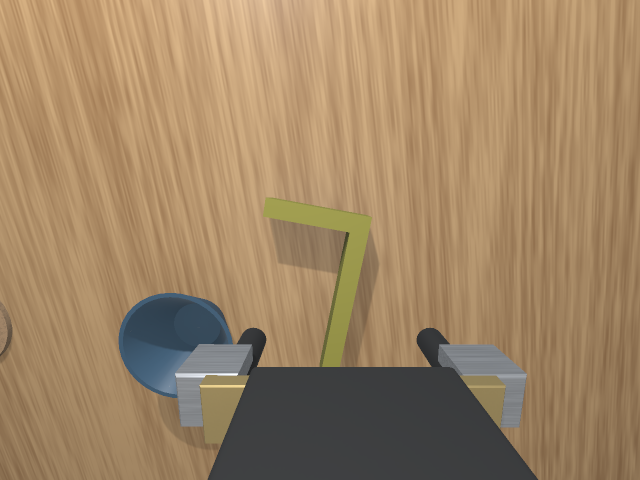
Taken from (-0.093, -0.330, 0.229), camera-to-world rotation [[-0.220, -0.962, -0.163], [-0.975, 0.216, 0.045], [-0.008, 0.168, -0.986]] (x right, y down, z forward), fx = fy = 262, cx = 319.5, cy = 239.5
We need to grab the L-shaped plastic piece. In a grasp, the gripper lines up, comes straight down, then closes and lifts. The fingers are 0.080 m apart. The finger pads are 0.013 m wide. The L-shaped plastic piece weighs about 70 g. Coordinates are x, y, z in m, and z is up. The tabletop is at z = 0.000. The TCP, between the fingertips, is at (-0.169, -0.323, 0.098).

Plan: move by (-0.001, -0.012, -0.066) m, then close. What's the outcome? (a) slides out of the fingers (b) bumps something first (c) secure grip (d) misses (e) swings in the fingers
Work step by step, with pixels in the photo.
Open fingertips: (299, 290) and (401, 290)
Their height above the table: 0.033 m
Way in: clear.
Between the pads: nothing. They close 0.008 m short of it.
Answer: d
